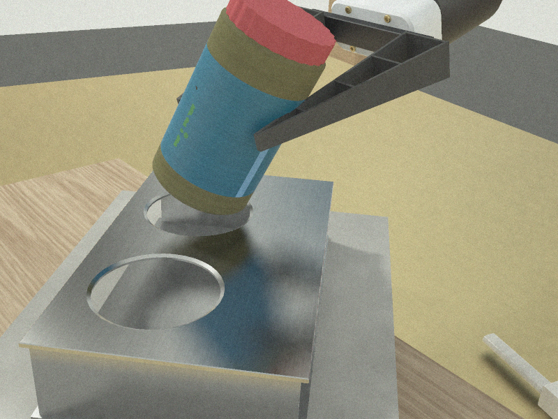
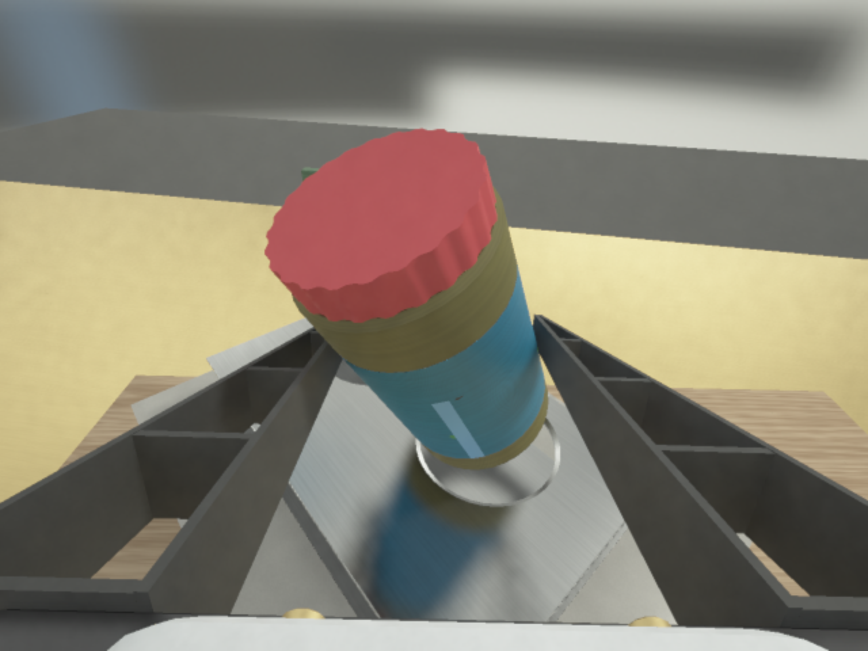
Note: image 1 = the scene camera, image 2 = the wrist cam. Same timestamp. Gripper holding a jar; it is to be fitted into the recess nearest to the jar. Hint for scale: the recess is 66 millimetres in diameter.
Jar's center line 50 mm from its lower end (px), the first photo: (234, 116)
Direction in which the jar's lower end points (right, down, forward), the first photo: [-0.46, 0.75, 0.48]
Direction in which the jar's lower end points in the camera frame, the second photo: [0.32, 0.58, 0.75]
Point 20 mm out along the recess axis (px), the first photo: (198, 181)
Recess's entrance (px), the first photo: (198, 209)
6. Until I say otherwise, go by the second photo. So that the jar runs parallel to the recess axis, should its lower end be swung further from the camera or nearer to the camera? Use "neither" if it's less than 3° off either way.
Nearer
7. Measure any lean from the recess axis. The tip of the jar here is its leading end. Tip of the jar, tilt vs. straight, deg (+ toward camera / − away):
-19.1°
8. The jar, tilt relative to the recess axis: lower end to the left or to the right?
Right
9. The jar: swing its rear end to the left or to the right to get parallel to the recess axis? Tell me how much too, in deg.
Right, 16.5°
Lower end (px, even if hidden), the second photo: (478, 402)
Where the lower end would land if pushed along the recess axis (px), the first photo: (200, 214)
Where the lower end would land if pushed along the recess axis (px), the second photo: (474, 432)
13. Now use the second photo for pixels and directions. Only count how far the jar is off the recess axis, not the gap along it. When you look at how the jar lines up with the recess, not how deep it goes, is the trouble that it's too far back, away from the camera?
Yes
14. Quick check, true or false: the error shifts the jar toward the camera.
False
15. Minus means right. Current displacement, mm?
6.7 mm
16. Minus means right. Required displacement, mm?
-6.7 mm
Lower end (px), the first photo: (199, 182)
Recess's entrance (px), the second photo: (487, 438)
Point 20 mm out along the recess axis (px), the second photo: (491, 411)
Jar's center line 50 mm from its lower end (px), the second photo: (446, 342)
